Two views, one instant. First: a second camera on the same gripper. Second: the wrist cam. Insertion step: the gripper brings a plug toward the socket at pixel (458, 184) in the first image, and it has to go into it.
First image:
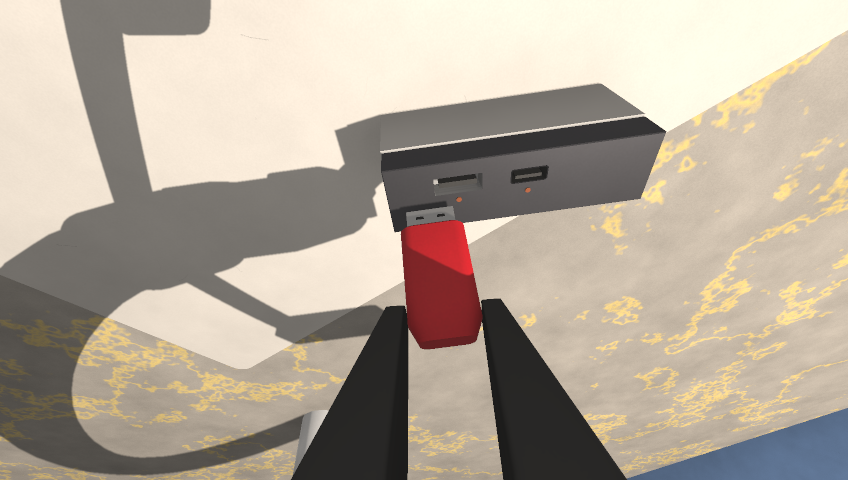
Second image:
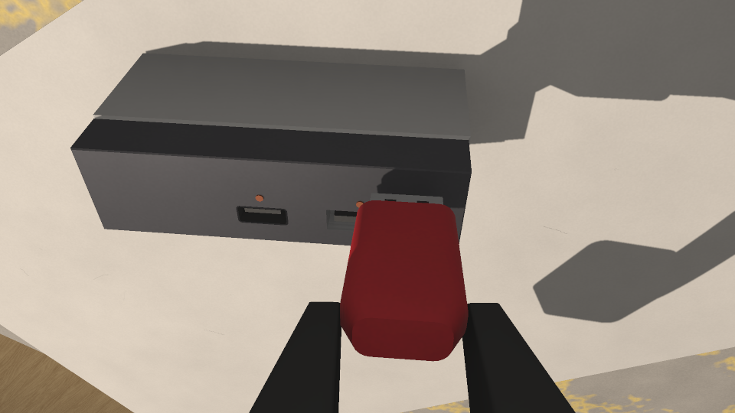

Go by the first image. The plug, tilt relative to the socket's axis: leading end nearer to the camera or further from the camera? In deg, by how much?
Nearer, 14 degrees
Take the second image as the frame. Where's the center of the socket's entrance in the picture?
[360, 222]
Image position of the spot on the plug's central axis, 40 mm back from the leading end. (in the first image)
[444, 315]
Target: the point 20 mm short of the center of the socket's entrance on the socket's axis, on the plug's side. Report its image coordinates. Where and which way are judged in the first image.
[467, 218]
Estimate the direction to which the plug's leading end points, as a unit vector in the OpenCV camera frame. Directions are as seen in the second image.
[0.07, -0.46, 0.88]
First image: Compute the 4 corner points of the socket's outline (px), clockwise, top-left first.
[433, 179], [482, 172], [482, 189], [435, 196]
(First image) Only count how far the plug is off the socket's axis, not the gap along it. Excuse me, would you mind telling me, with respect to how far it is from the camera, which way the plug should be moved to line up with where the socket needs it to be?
Nearer the camera
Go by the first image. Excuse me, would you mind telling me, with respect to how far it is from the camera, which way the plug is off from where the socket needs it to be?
Too far from the camera
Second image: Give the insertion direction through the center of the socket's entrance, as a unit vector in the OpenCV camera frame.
[0.08, -0.67, 0.74]
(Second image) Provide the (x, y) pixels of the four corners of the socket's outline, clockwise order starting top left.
[326, 209], [394, 214], [393, 233], [327, 229]
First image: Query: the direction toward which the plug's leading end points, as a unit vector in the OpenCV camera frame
[-0.10, -0.83, 0.55]
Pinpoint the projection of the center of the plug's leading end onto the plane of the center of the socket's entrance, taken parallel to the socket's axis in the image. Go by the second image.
[406, 198]
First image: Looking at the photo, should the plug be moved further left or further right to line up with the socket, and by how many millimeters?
Further right, 12.4 mm
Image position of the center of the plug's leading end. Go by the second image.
[405, 206]
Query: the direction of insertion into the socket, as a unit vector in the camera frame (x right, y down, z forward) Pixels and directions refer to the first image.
[-0.08, -0.67, 0.74]
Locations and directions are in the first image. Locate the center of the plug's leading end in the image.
[429, 214]
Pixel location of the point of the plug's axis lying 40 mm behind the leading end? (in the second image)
[403, 308]
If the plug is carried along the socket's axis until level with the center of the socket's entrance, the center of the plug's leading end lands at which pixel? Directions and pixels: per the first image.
[429, 209]
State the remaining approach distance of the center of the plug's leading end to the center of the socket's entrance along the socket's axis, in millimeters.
3.2 mm
